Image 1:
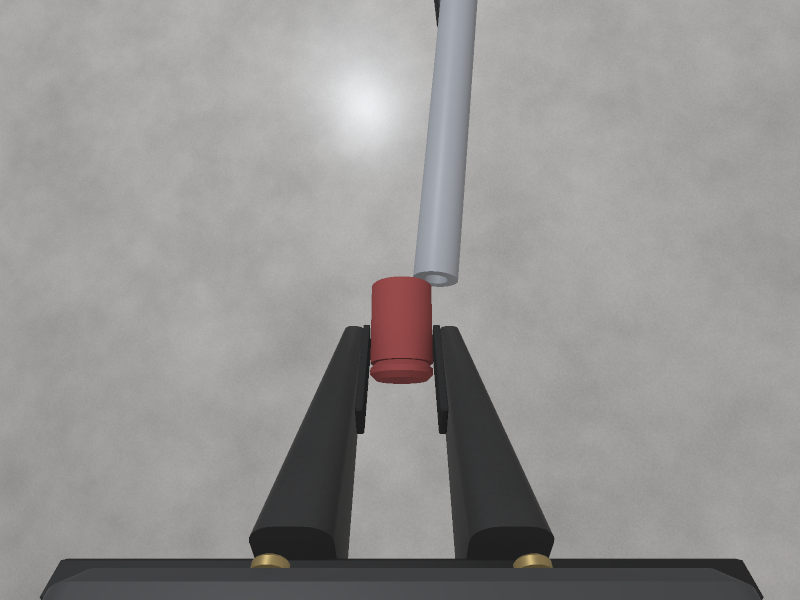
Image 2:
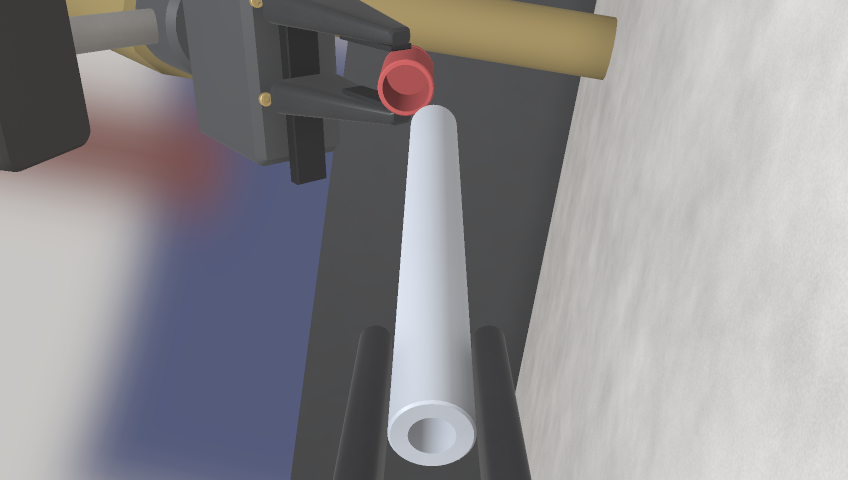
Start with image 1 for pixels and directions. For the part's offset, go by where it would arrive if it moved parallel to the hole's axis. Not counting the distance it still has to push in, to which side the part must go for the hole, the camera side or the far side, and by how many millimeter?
To the camera side, 8.2 mm.
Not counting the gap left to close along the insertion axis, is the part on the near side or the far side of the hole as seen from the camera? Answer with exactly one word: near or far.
far
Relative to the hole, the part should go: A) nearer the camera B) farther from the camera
A
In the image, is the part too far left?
No
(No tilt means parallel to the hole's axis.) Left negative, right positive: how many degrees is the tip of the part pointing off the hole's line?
-6°
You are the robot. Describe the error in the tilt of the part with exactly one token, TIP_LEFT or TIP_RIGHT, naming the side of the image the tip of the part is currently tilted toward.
TIP_LEFT
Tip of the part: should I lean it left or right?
Right.
